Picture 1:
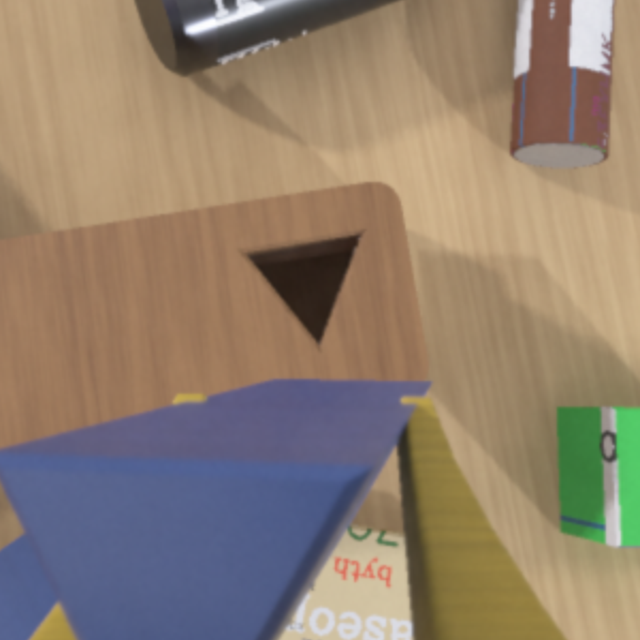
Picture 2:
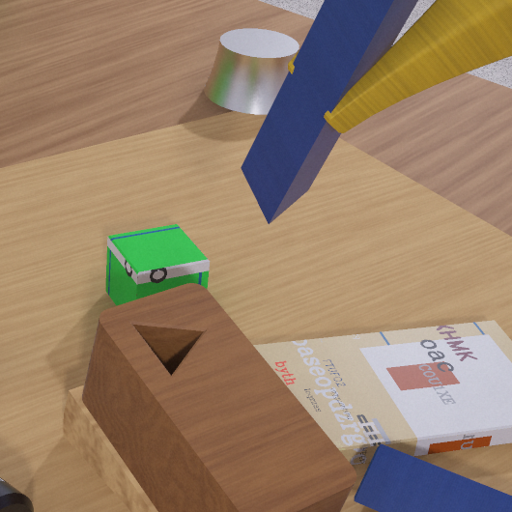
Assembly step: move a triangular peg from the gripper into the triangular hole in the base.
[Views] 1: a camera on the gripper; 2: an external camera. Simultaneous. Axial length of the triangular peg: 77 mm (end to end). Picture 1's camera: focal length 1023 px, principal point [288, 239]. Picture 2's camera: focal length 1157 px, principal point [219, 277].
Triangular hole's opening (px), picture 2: [169, 341]
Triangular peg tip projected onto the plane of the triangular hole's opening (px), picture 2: [231, 315]
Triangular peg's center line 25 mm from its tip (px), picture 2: [308, 128]
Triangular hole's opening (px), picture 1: [308, 276]

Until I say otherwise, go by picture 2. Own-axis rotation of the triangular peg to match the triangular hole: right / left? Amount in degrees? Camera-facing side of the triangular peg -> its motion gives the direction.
10 degrees right

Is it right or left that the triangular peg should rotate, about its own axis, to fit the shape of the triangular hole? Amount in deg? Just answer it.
10 degrees right

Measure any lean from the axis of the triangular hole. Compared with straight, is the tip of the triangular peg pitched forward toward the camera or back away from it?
The tip is pitched back away from the camera.
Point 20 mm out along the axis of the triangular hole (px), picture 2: [184, 289]

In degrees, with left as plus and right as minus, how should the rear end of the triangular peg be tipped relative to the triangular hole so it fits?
+7°
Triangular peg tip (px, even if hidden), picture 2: [271, 195]
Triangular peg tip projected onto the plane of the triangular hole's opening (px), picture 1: [338, 408]
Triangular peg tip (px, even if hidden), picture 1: [354, 425]
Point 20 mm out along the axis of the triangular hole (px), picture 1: [310, 265]

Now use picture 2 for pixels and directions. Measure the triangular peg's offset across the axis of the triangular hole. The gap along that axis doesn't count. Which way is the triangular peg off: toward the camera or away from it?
Away from the camera, 16.8 mm.

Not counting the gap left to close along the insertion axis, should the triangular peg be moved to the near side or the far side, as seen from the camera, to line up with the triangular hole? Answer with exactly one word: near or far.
near
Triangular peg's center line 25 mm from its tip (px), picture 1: [325, 449]
